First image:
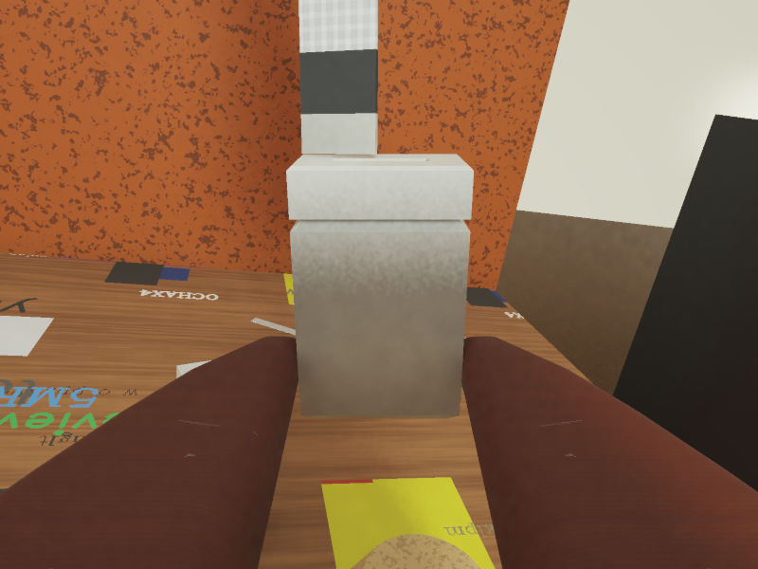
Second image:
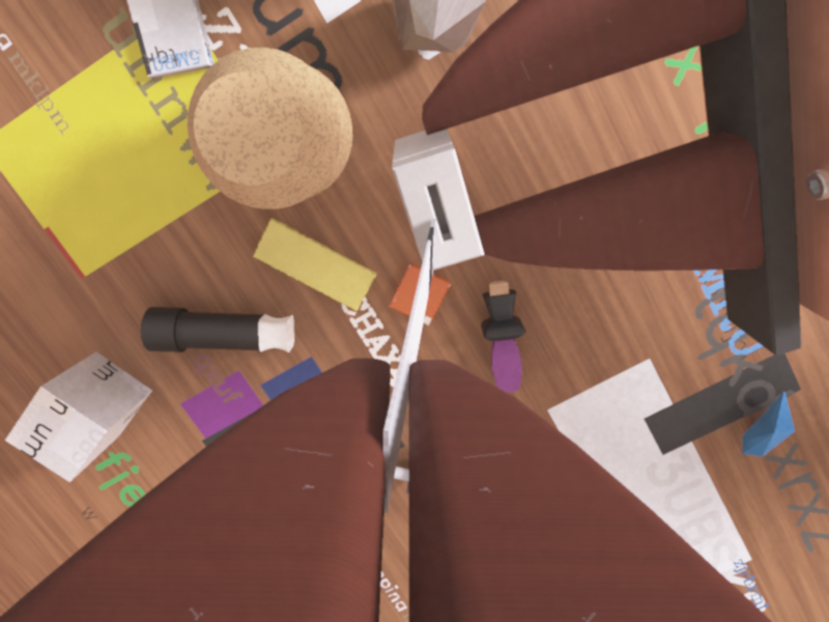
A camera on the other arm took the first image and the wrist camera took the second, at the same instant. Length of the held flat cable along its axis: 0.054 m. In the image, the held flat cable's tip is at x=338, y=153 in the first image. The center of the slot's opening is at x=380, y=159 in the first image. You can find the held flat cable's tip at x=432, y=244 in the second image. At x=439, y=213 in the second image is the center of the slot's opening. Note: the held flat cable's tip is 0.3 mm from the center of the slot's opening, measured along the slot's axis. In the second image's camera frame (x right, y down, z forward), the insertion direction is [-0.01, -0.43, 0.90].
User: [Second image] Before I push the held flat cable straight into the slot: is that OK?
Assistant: No. Swing the held flat cable's rear end 6° right, pivoting on its leading end. Turn it 19° counterclockwise, as seen from its rear end. Move the held flat cable 1.7 mm right and 4.6 mm to the near side. Then guide it straight in.
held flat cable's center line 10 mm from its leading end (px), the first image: x=338, y=51
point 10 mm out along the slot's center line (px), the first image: x=380, y=52
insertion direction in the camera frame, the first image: [0.00, 0.94, 0.35]
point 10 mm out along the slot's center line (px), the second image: x=443, y=233
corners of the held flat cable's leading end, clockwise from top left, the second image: x=432, y=218, x=436, y=218, x=433, y=269, x=429, y=268
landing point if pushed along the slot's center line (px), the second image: x=432, y=243
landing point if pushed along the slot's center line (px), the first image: x=339, y=156
